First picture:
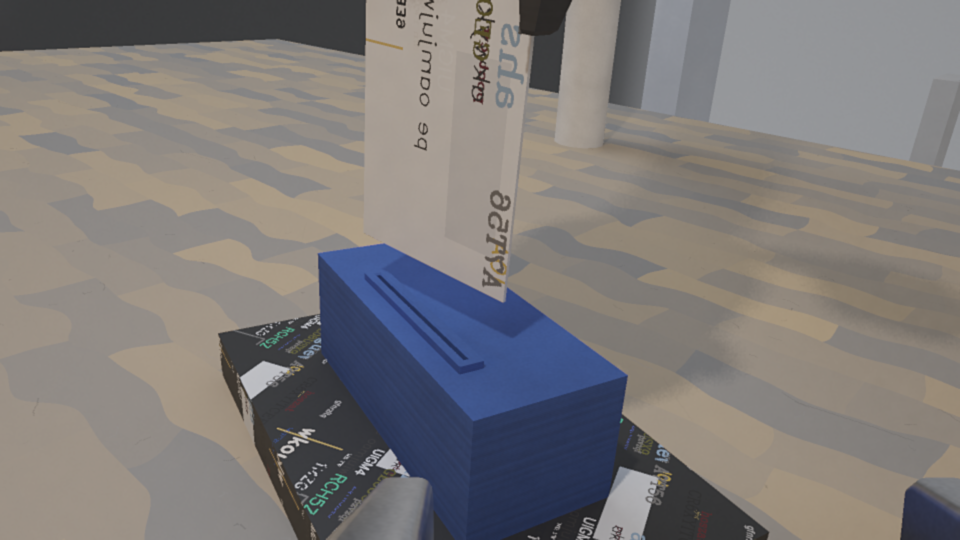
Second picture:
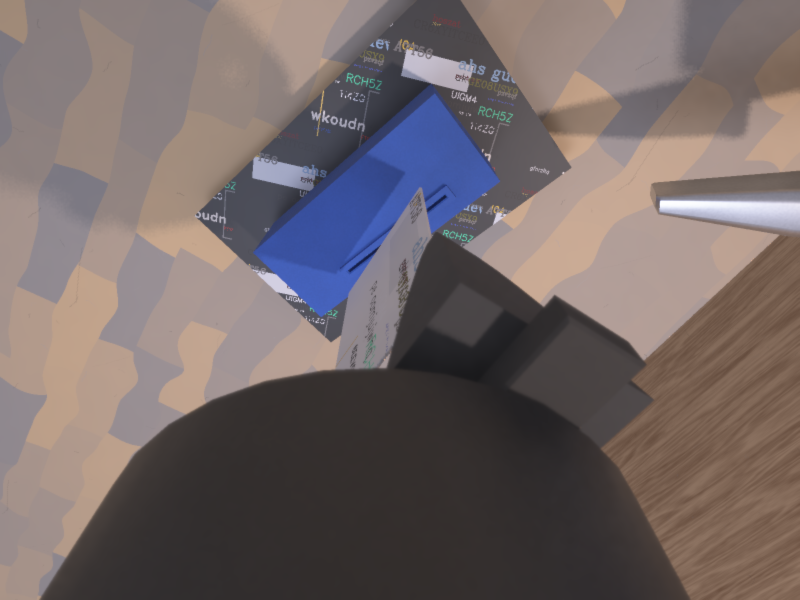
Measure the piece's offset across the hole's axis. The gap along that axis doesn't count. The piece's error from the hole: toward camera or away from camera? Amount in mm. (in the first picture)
Away from camera, 3.9 mm.
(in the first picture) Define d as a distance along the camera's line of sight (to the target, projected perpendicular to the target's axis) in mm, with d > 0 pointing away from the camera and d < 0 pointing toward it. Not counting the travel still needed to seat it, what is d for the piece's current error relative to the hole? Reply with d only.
3.9
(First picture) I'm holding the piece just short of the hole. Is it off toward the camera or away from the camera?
It's off away from the camera.
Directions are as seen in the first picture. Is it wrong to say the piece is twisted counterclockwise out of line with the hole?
No
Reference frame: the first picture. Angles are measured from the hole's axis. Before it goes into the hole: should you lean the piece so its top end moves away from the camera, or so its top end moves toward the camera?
away
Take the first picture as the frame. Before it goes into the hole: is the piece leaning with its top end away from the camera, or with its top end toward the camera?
toward
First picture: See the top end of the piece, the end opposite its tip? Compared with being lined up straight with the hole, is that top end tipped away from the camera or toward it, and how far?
Toward the camera, 2 degrees.
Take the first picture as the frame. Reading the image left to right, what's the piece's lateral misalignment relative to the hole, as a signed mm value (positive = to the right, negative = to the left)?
+2.6 mm
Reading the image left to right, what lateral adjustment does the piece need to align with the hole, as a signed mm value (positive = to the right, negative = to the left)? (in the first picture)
-2.6 mm
